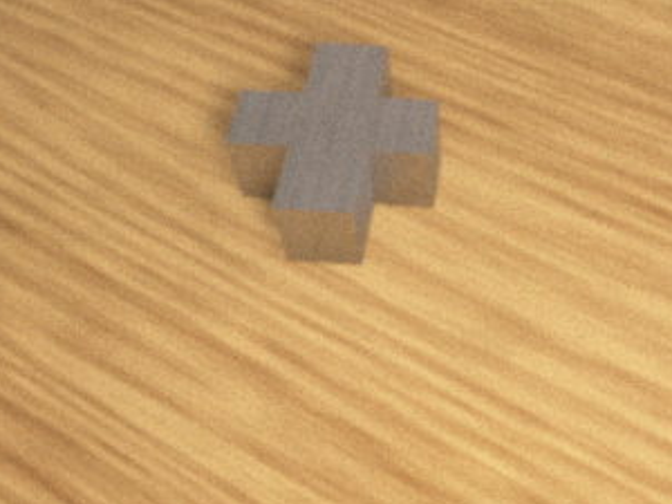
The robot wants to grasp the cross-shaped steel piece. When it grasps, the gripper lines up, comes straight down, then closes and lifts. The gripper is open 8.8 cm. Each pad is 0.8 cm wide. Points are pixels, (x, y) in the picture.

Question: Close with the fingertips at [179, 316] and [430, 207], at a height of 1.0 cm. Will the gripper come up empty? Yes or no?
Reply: Yes
